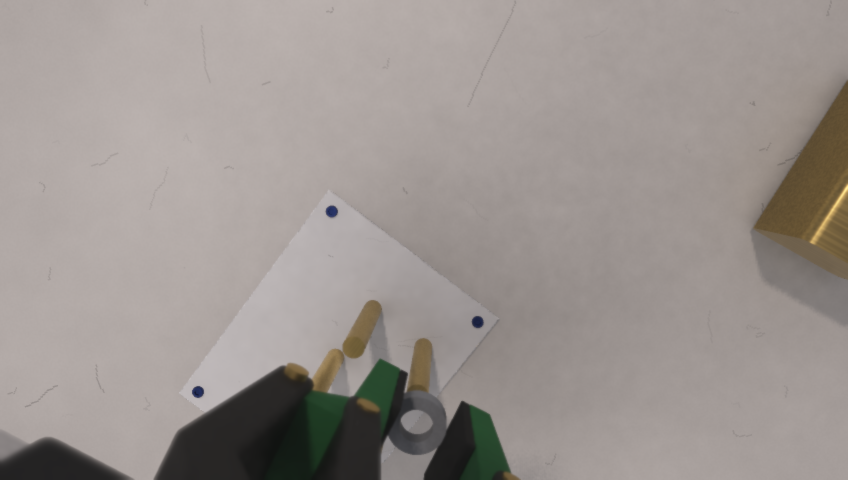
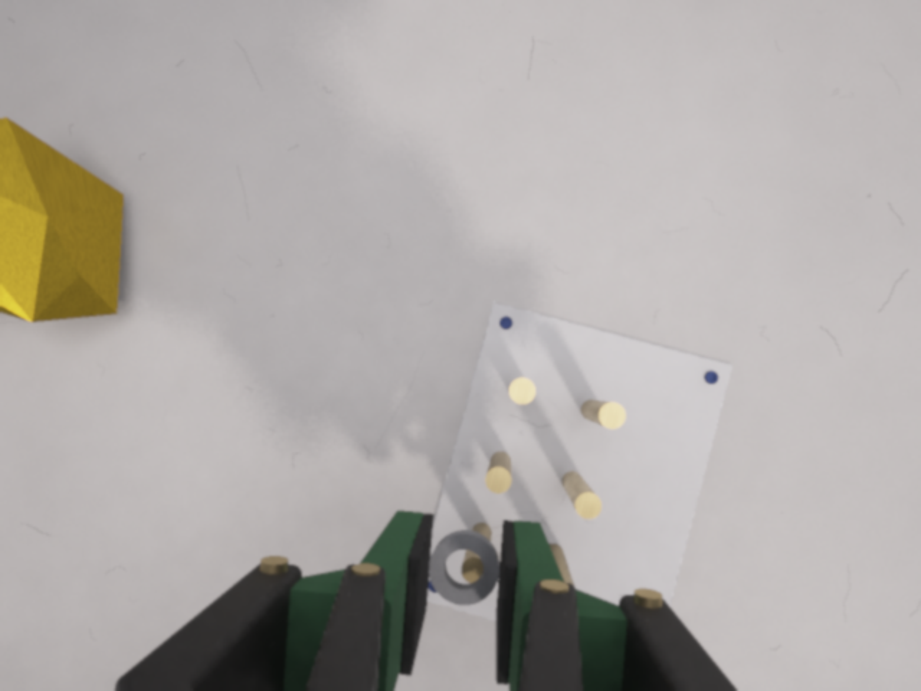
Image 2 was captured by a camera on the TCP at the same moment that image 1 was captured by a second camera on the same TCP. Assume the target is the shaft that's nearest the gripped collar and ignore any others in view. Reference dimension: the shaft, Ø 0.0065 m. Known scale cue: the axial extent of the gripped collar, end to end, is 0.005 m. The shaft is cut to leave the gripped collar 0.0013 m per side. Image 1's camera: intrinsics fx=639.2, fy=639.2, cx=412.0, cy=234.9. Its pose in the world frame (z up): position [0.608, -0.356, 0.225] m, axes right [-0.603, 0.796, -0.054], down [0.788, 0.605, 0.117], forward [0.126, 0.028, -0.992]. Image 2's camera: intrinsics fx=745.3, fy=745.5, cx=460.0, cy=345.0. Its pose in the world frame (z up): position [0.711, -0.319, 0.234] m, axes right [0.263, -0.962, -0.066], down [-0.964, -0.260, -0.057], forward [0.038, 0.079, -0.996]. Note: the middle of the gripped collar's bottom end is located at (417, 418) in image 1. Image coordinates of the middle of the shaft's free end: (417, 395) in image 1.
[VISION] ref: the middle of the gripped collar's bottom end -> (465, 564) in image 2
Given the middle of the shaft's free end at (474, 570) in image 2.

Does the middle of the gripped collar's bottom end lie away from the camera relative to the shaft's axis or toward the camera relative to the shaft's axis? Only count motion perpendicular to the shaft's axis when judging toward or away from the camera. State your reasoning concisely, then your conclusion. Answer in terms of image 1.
Image 1: leading end at (417, 418), shaft at (417, 395)
Image 2: leading end at (465, 564), shaft at (474, 570)
Let g be the gap along the axis, d the offset away from image 1's camera, and s the offset to the right in image 1
s ≈ 0.8 mm
In image 1 it looks 6.1 mm out along the axis: 0.36 g + 0.93 d - 0.01 s = 6.1
In image 2 it looks -0.9 mm out along the axis: 0.24 g - 0.87 d + 0.44 s = -0.9
Solving: g = 7.7 mm, d = 3.6 mm
Answer: Away

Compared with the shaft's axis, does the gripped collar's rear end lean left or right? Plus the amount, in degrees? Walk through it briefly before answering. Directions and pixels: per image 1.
Leading end at (417, 418)
10 mm back along its center line: (415, 433)
If it were straight, that would be at (415, 433)
The difference has a component of 0.0 px left
At about 3.88 px/mm, that's 0.0 / 3.88 = 0.0 mm
Its rear end leans asin(0.0 / 10) = 0° that way
Answer: 0 degrees

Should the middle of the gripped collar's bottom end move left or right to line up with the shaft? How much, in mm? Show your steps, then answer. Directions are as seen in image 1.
Leading end at (417, 418), shaft at (417, 395)
Gap along the axis ≈ 7.6 mm
Pushed straight on, it lands at (418, 407)
Its miss has a component of 2.7 px right
Scale that way ≈ 3.51 px/mm
Offset = 2.7 / 3.51 = 0.8 mm
Answer: Left, 0.8 mm

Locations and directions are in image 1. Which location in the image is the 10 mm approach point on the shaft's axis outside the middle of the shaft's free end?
(415, 408)

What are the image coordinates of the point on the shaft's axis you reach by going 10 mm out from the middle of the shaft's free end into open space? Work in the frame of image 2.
(471, 581)

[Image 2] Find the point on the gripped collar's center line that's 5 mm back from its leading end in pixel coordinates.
(464, 569)

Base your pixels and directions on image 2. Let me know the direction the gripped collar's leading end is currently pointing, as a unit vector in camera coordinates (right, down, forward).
[0.07, 0.06, 1.00]

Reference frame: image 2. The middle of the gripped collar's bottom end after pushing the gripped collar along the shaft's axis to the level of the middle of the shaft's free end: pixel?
(467, 556)
